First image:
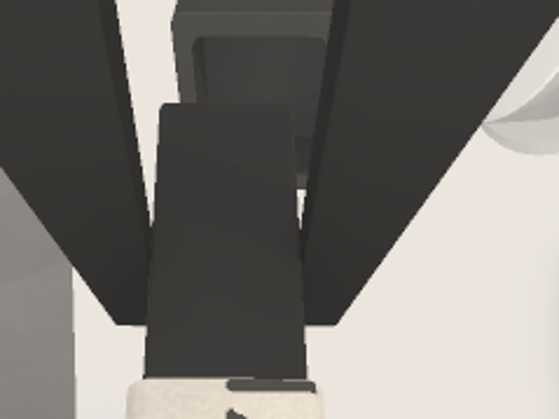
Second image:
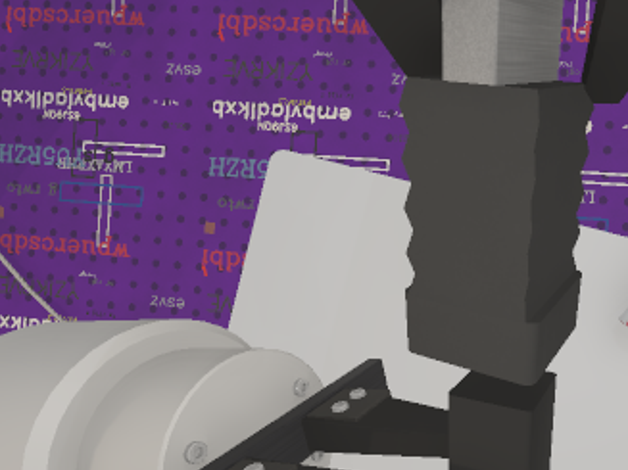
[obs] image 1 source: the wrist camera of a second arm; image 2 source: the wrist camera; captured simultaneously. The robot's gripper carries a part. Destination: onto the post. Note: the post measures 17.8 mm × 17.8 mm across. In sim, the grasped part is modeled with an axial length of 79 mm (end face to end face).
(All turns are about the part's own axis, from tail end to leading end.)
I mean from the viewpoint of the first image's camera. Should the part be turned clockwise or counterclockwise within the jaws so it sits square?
Clockwise
